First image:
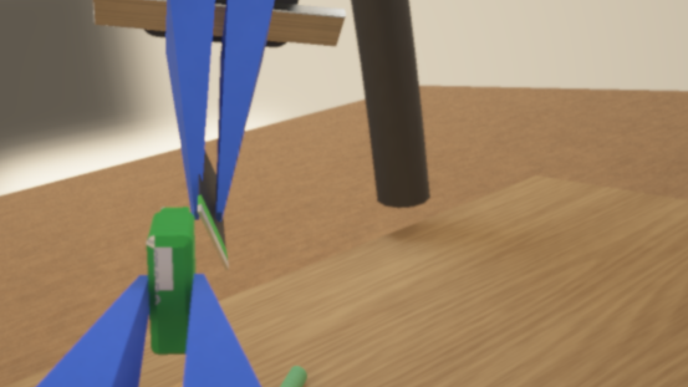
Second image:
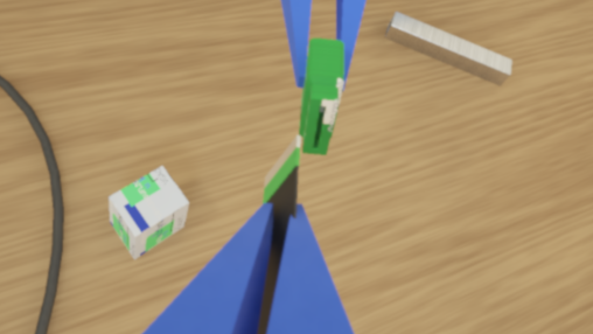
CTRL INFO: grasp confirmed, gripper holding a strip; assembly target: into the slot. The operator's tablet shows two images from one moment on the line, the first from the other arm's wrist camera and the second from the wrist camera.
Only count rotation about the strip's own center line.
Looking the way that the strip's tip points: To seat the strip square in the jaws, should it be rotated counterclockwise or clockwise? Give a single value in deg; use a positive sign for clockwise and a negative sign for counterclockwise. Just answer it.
-28
